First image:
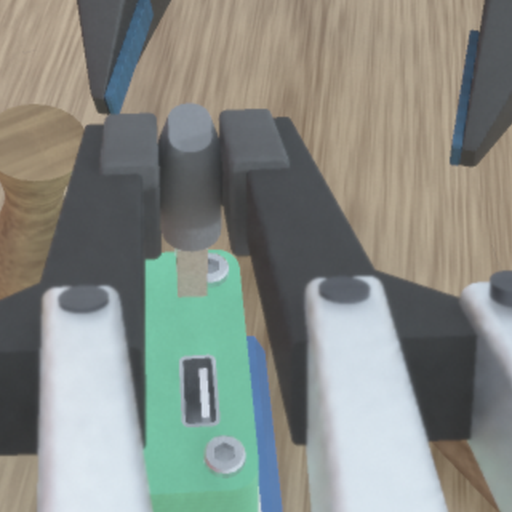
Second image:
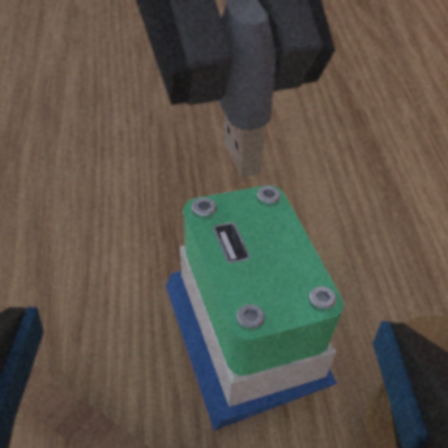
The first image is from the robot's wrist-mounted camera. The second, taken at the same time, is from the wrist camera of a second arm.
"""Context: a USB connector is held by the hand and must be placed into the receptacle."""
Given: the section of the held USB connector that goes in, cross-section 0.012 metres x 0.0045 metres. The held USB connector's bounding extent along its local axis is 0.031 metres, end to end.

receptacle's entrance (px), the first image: x=199, y=390
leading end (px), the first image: x=190, y=265
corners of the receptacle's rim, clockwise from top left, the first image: x=182, y=359, x=211, y=357, x=216, y=422, x=185, y=424
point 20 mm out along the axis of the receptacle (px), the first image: x=194, y=324
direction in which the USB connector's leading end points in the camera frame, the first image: [0.03, 0.69, 0.72]
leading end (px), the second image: x=242, y=158
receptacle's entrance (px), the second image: x=231, y=242
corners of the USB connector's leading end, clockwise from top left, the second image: x=223, y=142, x=243, y=138, x=261, y=174, x=241, y=178
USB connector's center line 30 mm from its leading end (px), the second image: x=246, y=14
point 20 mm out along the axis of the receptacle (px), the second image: x=234, y=185
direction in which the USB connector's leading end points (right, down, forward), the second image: [-0.07, 0.55, 0.83]
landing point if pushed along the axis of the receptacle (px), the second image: x=235, y=251
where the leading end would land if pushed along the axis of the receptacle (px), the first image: x=198, y=372
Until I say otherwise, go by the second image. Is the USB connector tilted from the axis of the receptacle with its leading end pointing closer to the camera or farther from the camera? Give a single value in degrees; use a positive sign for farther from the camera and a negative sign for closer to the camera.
1
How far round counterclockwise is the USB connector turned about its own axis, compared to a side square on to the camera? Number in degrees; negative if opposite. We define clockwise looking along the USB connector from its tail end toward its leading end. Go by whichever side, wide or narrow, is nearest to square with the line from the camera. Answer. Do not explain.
20
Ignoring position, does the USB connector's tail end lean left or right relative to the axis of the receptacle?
left
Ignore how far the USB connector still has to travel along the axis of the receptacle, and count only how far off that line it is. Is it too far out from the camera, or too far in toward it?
Too far in toward the camera, 3.3 mm.
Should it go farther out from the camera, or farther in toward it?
Farther out from the camera, 3.3 mm.
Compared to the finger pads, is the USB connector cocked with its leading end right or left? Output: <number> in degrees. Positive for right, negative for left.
0
